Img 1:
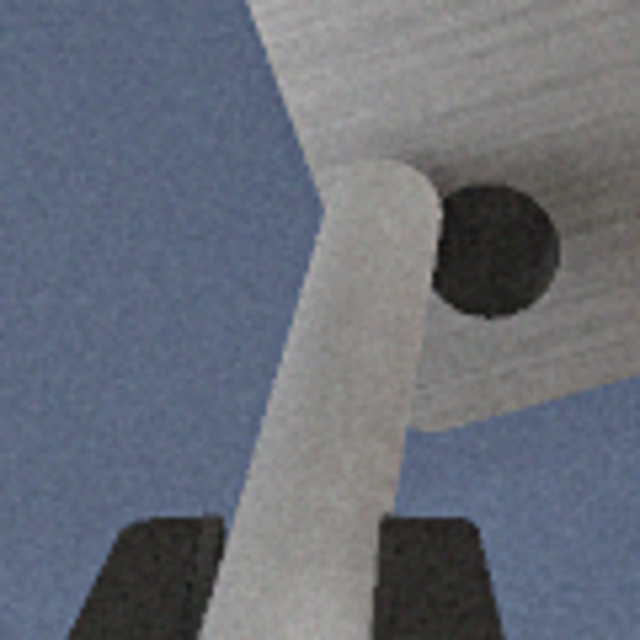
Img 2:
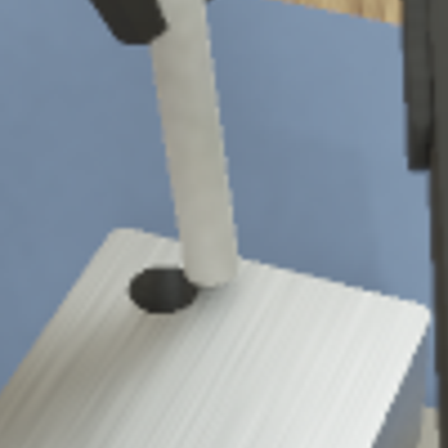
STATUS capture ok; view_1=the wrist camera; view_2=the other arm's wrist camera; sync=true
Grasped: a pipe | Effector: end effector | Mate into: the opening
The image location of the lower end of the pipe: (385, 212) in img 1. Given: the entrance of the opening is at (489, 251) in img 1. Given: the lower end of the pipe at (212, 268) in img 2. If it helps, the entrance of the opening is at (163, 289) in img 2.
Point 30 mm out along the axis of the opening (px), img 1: (473, 382)
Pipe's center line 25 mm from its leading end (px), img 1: (352, 352)
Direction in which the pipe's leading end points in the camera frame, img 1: [0.00, -0.52, 0.85]
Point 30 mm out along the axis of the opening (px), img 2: (155, 153)
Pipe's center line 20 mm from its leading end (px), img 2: (198, 173)
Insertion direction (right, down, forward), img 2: [-0.01, 0.87, 0.49]
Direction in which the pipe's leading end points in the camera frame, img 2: [0.08, 0.91, 0.41]
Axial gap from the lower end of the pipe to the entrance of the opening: 0.7 mm
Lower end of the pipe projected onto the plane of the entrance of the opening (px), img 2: (212, 271)
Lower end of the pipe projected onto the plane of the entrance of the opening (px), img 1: (385, 209)

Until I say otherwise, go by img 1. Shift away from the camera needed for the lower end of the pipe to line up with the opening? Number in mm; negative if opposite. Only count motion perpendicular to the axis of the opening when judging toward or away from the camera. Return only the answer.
1.7

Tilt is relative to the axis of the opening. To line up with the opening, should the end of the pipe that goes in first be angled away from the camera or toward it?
away
